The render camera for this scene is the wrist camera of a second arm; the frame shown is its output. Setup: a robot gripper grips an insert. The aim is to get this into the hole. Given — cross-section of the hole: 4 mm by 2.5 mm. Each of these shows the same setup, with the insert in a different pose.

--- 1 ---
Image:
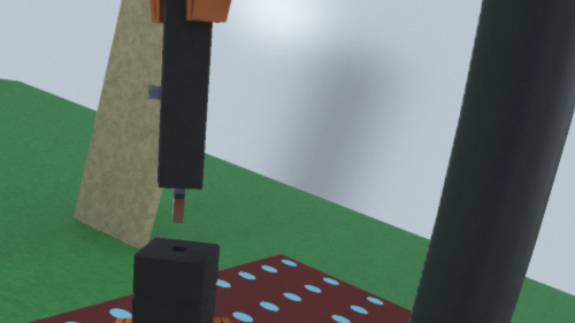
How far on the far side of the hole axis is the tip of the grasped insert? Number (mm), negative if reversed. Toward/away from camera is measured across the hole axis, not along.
-1.3

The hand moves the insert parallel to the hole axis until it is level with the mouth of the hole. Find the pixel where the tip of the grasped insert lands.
(175, 250)

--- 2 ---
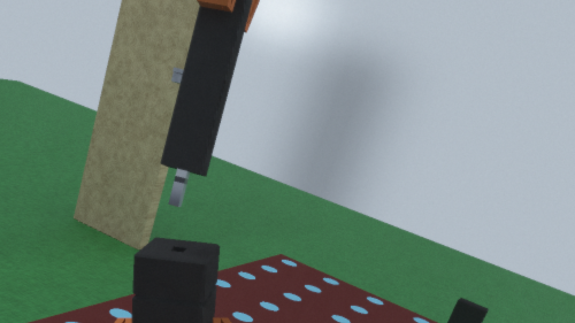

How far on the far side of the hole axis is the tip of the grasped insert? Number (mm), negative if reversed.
-0.2

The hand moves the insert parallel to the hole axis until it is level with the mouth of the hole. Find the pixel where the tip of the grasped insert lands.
(172, 248)

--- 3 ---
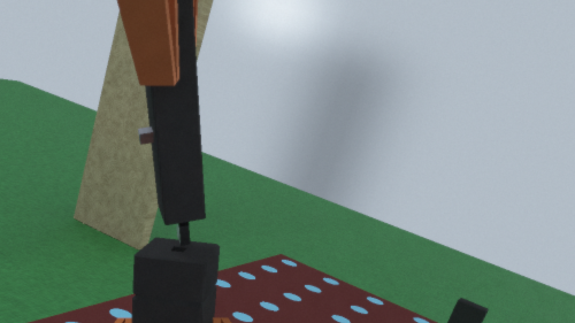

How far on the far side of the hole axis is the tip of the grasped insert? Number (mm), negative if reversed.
3.7

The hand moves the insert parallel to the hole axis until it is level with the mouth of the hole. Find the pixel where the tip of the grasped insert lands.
(183, 244)

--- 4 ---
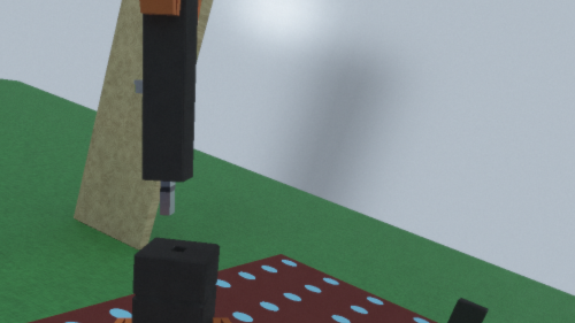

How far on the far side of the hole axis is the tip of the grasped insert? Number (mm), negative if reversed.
0.8

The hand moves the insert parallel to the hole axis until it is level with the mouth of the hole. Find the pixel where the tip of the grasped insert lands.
(165, 247)

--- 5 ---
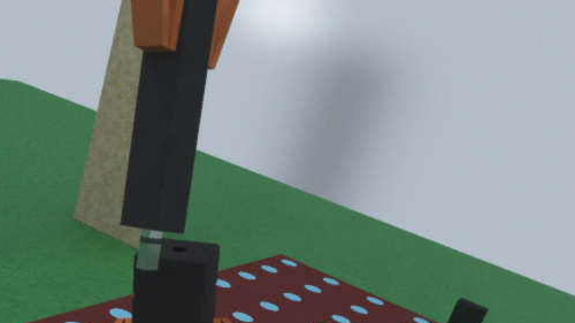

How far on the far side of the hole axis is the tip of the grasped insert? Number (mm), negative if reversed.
-17.9

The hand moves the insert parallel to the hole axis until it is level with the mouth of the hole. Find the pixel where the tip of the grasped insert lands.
(146, 272)

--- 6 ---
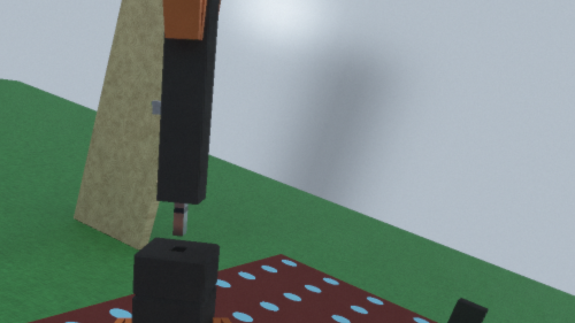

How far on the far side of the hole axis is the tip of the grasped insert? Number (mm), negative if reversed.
0.0

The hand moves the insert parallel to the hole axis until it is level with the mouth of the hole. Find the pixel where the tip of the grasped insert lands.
(178, 248)

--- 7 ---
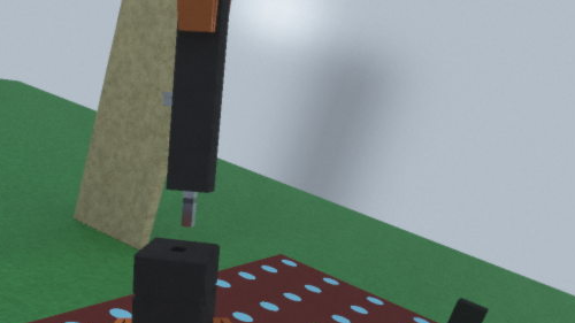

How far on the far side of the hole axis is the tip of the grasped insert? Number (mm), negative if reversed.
-0.2

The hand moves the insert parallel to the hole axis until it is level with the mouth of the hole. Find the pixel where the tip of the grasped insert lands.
(186, 249)

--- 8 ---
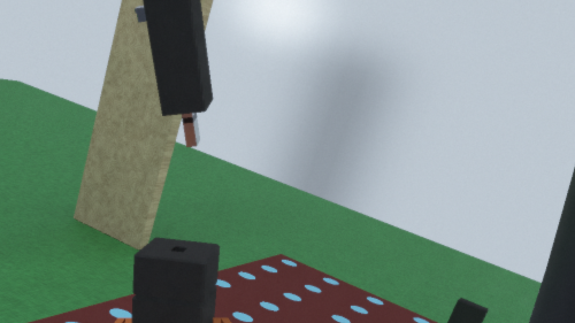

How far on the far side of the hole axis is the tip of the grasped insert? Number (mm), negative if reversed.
-0.4

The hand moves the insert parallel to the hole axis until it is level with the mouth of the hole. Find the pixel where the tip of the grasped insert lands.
(186, 249)
